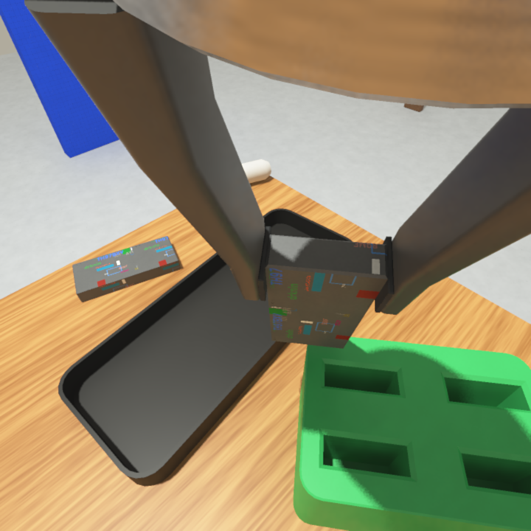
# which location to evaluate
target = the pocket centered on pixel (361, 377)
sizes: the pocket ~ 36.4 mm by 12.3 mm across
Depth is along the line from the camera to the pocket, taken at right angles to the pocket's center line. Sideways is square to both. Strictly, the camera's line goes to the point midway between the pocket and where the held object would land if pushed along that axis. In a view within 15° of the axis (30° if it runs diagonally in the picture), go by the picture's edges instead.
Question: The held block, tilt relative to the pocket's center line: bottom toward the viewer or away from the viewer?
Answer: away

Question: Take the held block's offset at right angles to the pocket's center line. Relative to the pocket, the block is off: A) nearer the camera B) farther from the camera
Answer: B

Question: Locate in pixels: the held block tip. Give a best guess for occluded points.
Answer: (307, 333)

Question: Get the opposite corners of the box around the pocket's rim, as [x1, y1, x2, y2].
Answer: [324, 361, 401, 393]

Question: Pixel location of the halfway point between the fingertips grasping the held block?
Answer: (320, 280)

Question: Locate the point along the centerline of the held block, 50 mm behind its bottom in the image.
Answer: (316, 297)

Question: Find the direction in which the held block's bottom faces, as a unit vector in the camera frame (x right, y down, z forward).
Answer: [0.04, 0.45, 0.89]

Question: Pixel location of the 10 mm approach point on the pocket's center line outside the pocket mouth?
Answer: (365, 367)

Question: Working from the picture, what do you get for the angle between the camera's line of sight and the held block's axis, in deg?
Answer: 16°

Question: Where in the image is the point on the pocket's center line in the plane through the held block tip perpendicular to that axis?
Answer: (366, 367)
